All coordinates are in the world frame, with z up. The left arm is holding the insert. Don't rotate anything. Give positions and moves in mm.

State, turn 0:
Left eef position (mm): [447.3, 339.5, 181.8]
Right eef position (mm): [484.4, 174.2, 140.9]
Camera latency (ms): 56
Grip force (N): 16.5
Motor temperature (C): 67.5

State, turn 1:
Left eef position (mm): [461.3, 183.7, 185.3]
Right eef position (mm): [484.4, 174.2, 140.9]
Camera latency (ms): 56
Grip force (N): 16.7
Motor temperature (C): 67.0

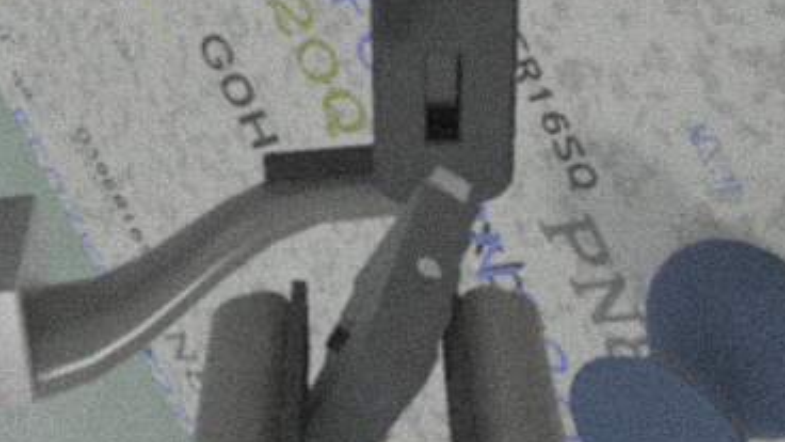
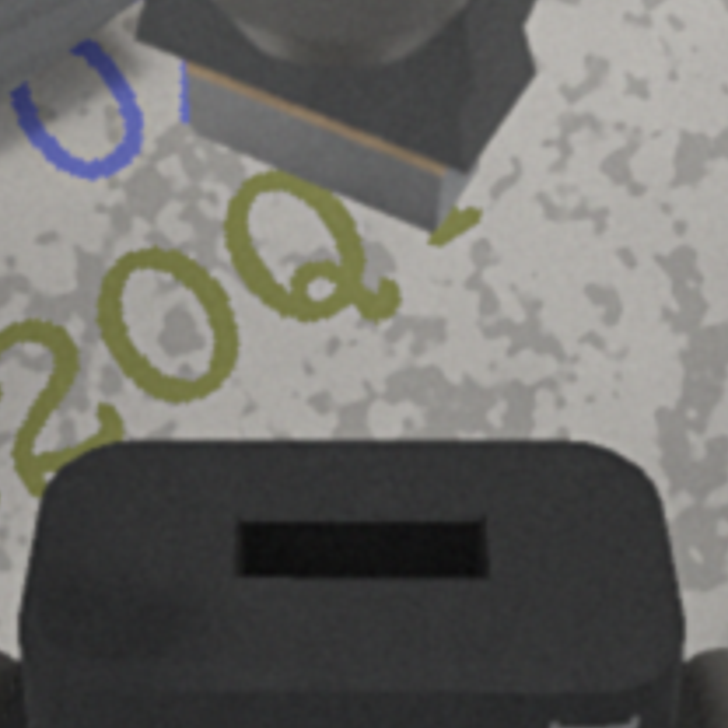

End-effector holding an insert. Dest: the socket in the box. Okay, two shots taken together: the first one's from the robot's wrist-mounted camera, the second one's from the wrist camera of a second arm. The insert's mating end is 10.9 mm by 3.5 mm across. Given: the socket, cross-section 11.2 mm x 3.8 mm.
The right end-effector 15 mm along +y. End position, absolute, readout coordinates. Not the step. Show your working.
Now at [484.4, 174.2, 140.9]
Move by [0.0, 15.0, 0.0]
x: 484.4 + 0.0 = 484.4
y: 174.2 + 15.0 = 189.2
z: 140.9 + 0.0 = 140.9
Answer: [484.4, 189.2, 140.9]

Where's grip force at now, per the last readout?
16.7 N
